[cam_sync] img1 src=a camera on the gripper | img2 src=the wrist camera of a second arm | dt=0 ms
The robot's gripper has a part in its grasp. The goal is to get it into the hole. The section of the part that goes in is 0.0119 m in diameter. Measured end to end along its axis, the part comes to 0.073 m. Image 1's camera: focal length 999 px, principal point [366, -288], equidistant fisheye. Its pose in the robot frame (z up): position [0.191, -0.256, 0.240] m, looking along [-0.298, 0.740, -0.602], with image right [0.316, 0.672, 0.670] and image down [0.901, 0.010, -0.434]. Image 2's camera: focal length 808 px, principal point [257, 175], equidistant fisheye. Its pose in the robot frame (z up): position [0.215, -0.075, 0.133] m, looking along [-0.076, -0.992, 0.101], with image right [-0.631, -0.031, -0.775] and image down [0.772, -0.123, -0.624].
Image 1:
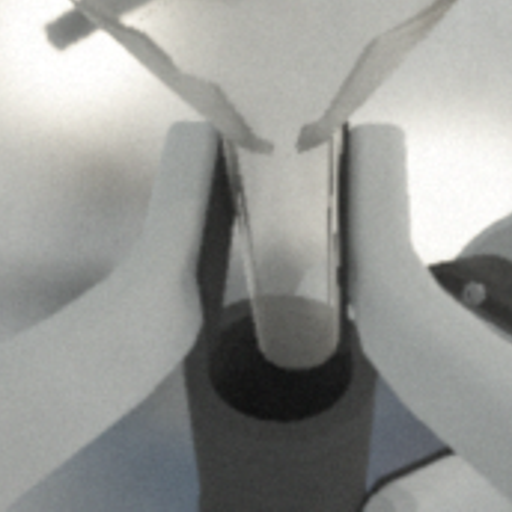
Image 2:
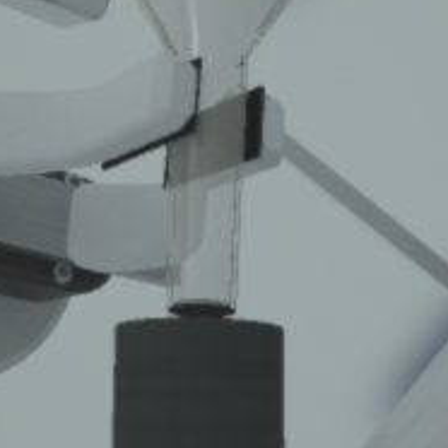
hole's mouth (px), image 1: [280, 364]
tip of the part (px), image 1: [298, 338]
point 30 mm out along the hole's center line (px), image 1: [278, 201]
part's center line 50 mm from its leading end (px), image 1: [274, 28]
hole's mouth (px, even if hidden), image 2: [199, 329]
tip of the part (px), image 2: [201, 311]
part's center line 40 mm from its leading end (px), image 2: [209, 53]
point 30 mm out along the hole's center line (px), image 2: [203, 127]
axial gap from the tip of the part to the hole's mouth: 2.0 mm
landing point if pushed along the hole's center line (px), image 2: [201, 325]
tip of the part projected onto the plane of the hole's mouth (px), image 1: [298, 347]

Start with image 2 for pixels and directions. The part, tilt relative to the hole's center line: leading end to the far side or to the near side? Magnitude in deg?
near side, 4 degrees

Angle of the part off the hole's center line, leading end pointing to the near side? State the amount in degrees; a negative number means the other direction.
4

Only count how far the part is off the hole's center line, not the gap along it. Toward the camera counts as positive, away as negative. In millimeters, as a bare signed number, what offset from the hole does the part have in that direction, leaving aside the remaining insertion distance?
3.5

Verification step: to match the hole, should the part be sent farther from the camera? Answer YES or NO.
YES
